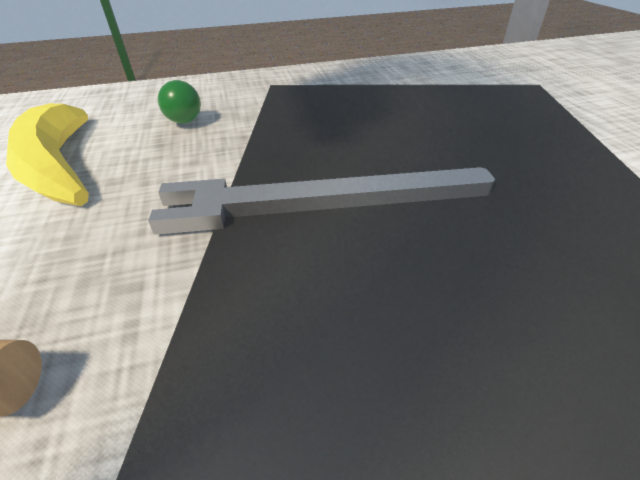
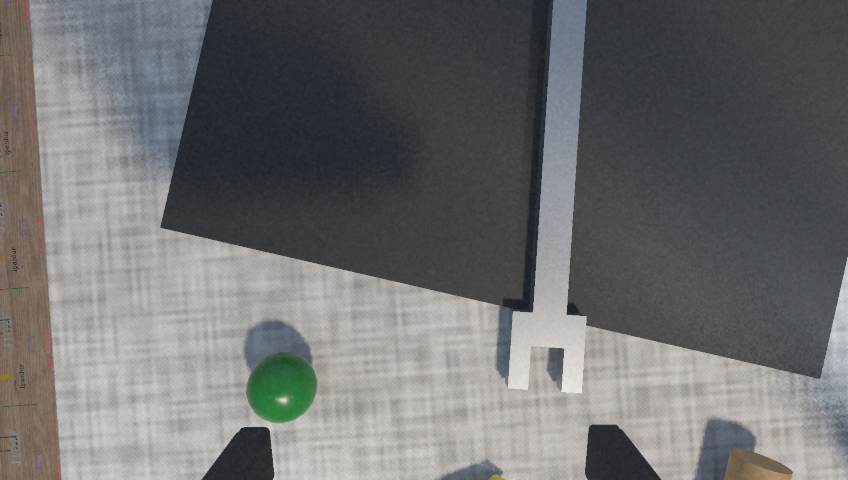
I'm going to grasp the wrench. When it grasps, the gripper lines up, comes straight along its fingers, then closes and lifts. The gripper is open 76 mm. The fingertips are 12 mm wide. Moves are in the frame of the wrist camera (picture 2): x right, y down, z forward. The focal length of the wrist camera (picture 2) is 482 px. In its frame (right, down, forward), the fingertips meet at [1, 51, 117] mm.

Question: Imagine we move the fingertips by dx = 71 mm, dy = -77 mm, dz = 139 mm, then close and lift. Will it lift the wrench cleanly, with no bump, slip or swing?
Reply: Yes

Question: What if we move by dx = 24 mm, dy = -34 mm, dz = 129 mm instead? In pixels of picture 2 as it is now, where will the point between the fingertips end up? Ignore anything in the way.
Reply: [473, 272]

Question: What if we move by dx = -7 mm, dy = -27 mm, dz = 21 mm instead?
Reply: [404, 324]

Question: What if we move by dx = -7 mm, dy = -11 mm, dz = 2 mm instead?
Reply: [399, 403]

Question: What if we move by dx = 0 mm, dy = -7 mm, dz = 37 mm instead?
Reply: [427, 378]

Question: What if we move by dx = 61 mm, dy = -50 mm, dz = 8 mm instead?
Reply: [664, 243]

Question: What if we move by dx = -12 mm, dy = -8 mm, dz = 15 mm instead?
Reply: [386, 398]
